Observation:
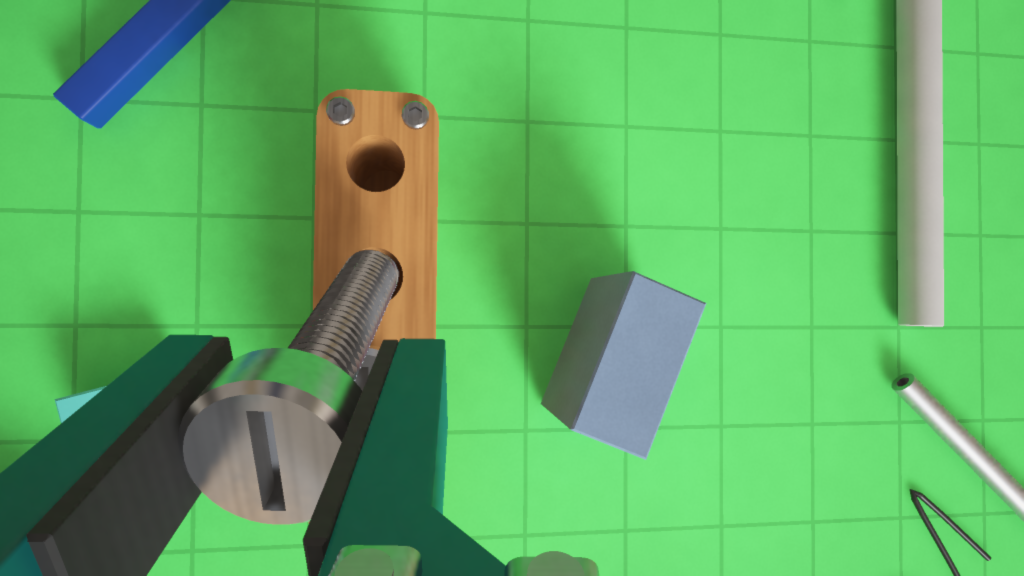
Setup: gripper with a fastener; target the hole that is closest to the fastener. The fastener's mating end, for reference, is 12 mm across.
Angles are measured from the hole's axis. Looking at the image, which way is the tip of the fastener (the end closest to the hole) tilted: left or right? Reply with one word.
right
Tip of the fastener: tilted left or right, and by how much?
Right by 7°
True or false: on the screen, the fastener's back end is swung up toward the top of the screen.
False
